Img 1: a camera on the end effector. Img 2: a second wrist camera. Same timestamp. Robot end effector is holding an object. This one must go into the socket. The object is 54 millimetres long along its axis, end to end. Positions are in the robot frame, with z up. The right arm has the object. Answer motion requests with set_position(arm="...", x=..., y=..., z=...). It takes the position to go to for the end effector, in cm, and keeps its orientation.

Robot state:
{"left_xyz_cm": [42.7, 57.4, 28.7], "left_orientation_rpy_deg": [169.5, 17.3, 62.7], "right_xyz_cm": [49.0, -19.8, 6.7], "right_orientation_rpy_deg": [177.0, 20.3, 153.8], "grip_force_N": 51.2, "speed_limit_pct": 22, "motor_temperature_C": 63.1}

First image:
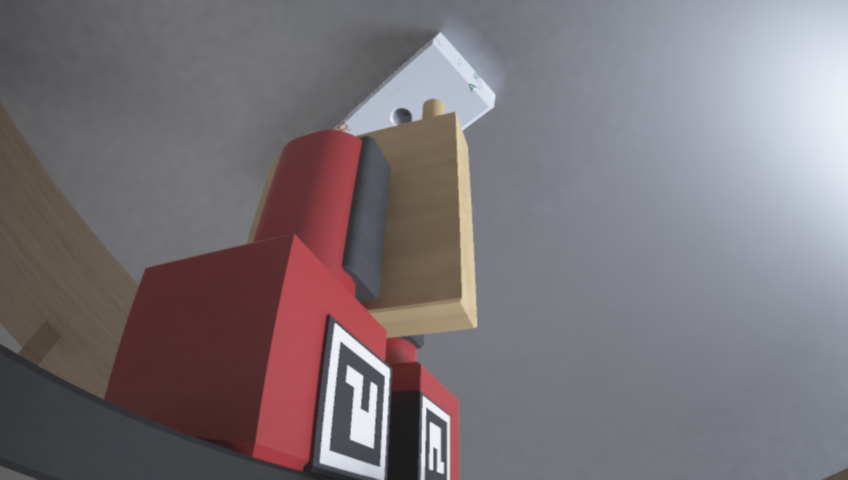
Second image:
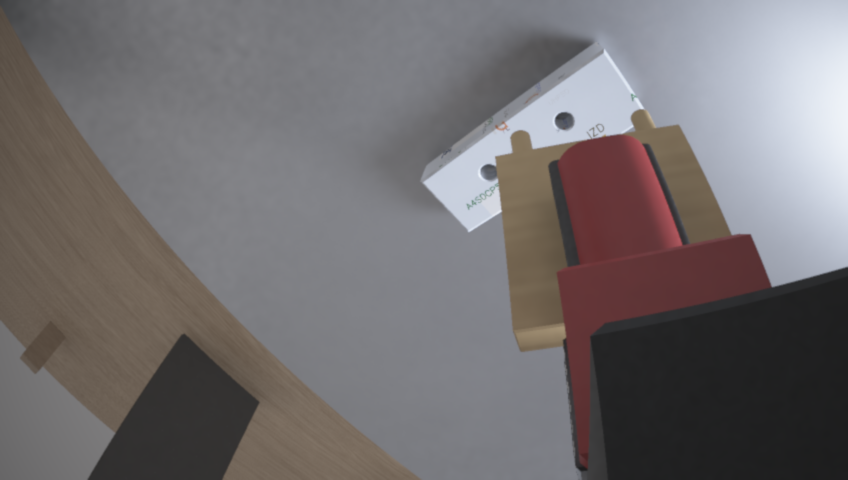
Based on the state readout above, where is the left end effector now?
[42.7, 57.4, 28.7]

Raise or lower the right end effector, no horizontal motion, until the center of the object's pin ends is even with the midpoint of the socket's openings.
set_position(arm="right", x=49.0, y=-19.8, z=3.7)

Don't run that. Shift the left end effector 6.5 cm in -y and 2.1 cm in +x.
set_position(arm="left", x=44.8, y=50.9, z=28.7)

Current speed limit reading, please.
22%
